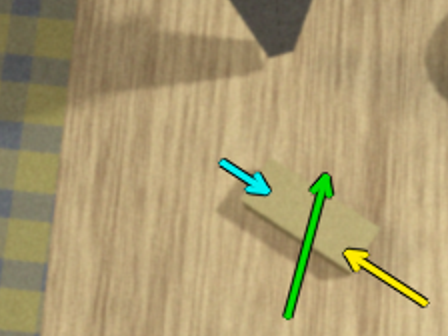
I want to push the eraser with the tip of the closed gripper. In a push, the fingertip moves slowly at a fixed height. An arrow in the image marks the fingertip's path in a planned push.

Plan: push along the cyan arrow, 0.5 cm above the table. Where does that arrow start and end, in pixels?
From (222, 162) to (266, 191)

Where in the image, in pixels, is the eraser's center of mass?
(310, 218)

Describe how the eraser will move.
It slides along with almost no turn.
